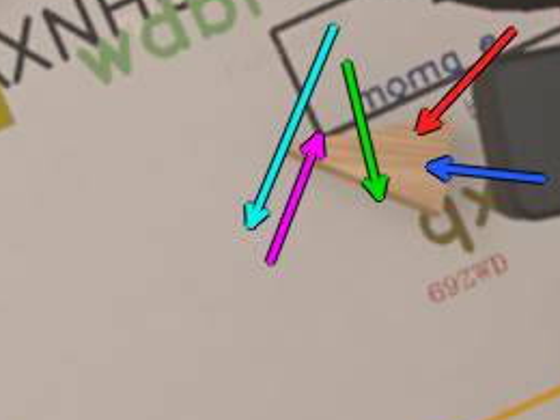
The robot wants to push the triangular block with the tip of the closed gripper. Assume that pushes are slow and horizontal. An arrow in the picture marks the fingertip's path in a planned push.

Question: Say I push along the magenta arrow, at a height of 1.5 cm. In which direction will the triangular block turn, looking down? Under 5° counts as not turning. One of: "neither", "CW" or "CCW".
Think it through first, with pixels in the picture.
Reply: The push goes from [270, 261] to [318, 136].
In the picture, it goes mostly up.
The center of mass is at [390, 161].
The push's line passes left of the center of mass.
Pushing up, left of the center of mass, turns it clockwise.
Answer: CW
